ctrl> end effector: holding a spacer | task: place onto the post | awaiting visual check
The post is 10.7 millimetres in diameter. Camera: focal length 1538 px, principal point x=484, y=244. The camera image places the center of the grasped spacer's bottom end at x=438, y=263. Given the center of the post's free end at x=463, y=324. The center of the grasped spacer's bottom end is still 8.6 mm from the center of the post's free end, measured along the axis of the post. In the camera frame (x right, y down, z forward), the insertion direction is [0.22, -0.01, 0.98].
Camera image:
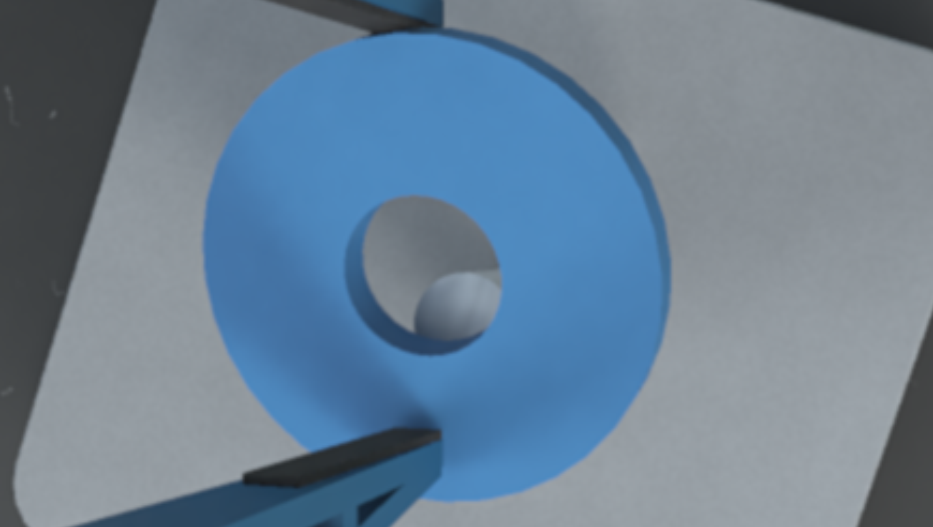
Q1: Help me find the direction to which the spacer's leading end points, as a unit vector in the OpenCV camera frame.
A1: [0.31, -0.26, 0.92]
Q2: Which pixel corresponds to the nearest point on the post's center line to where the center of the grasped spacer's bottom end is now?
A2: x=443, y=329
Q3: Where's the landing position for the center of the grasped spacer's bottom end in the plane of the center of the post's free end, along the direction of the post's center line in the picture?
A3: x=459, y=261
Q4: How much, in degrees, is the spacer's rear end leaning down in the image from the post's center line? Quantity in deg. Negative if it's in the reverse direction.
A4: 15
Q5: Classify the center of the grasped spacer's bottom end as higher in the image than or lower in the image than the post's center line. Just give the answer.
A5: higher
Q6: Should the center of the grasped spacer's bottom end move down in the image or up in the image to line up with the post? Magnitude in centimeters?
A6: down, 0.65 cm
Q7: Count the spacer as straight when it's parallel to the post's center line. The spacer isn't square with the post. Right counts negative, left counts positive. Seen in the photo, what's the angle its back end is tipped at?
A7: 6°
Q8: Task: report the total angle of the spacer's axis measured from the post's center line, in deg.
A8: 16 degrees
